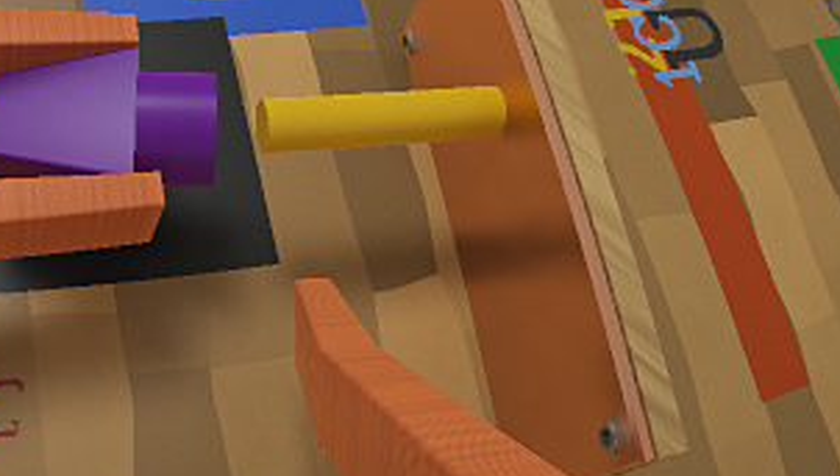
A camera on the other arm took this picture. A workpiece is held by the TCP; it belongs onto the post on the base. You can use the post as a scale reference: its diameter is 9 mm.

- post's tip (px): [262, 126]
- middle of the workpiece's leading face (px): [214, 130]
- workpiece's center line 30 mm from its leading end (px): [34, 125]
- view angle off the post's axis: 76°
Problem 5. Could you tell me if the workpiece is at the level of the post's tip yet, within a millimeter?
no
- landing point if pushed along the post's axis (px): [257, 128]
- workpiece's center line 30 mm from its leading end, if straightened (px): [33, 136]
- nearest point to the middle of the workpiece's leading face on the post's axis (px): [218, 128]
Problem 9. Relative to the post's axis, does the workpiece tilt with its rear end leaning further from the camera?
yes
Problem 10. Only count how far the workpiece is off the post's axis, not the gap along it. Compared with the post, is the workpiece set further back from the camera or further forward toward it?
Further back
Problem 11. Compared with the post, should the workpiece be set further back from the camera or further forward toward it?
Further forward
